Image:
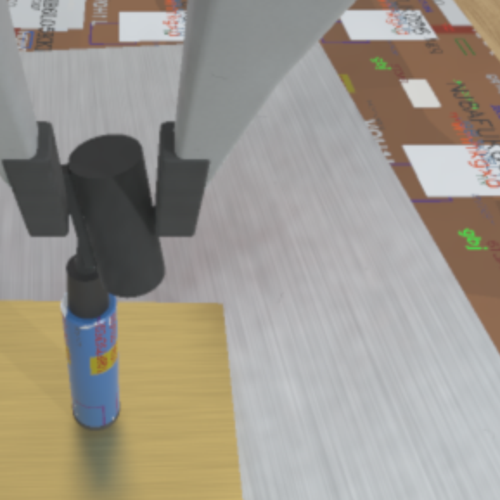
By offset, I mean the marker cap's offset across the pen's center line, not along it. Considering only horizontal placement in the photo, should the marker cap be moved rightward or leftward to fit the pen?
It should be moved leftward.
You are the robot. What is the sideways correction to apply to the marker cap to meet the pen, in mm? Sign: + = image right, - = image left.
-11.5 mm
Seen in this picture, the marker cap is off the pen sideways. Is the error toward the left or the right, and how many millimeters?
Toward the right, 11.5 mm
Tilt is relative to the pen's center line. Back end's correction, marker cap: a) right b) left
a
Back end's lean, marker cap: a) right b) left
b
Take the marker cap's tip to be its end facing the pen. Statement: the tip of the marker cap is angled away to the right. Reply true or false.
true
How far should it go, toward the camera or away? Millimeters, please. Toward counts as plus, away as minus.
-15.7 mm
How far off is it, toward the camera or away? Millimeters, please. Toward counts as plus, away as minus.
+15.7 mm
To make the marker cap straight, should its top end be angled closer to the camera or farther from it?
It should be angled closer to the camera.
